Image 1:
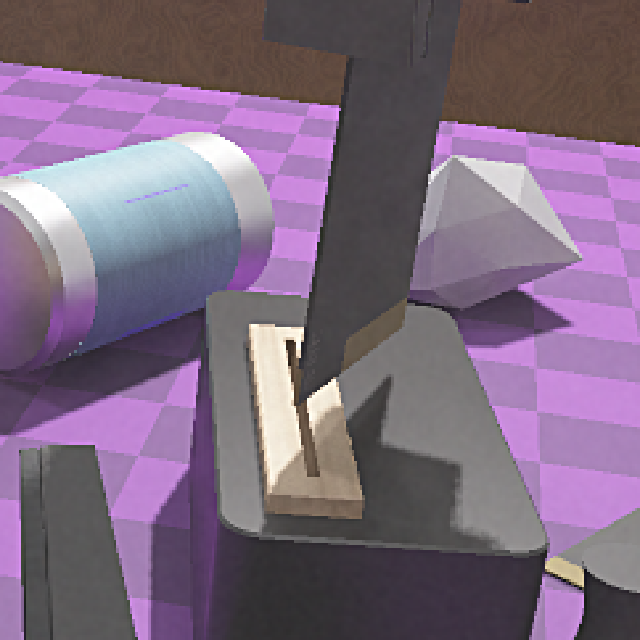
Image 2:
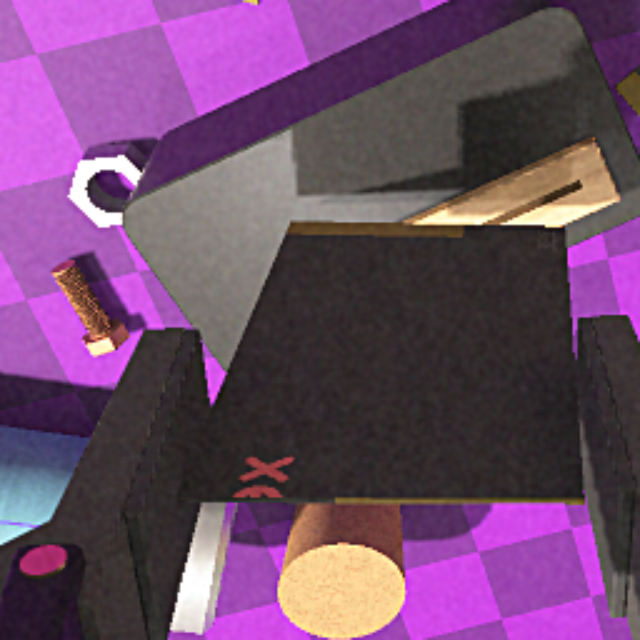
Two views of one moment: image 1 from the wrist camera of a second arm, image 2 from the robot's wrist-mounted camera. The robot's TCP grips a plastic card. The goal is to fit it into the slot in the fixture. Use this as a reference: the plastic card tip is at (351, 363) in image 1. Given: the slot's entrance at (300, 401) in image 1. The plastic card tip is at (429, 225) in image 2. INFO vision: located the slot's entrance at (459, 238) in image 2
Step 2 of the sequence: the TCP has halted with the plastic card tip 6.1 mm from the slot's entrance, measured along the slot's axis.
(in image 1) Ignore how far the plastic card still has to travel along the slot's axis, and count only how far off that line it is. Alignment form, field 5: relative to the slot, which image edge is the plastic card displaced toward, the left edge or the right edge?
Right edge
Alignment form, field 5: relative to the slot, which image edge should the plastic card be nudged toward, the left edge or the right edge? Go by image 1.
Left edge
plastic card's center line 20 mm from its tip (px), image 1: (371, 247)
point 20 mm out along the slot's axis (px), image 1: (315, 287)
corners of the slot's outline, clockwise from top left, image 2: (339, 287), (577, 180), (581, 188), (343, 294)
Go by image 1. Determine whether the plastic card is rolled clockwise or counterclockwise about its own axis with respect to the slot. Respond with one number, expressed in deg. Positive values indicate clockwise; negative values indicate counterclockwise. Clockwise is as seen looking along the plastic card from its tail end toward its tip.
25.3
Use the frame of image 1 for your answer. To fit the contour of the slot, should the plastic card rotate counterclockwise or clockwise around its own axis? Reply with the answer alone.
counterclockwise
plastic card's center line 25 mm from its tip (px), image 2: (418, 284)
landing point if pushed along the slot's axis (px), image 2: (428, 212)
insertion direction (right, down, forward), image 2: [-0.13, -0.48, 0.87]
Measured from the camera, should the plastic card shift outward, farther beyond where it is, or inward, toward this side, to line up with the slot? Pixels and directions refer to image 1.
Inward
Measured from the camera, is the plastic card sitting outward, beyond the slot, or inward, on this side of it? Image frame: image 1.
Outward
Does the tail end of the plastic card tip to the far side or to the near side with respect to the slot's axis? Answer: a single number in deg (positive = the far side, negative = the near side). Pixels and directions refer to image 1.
4.5
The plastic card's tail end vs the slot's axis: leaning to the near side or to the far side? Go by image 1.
far side
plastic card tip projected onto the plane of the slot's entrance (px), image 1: (347, 397)
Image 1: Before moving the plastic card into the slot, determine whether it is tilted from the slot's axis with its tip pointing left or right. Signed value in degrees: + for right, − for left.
-1.7
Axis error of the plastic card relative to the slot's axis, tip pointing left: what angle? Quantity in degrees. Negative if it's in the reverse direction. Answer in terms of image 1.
1.7
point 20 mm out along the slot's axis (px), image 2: (463, 284)
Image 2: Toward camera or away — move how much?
6.2 mm away from the camera.
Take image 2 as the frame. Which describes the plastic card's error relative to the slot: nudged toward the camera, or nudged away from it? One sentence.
It's nudged toward the camera.
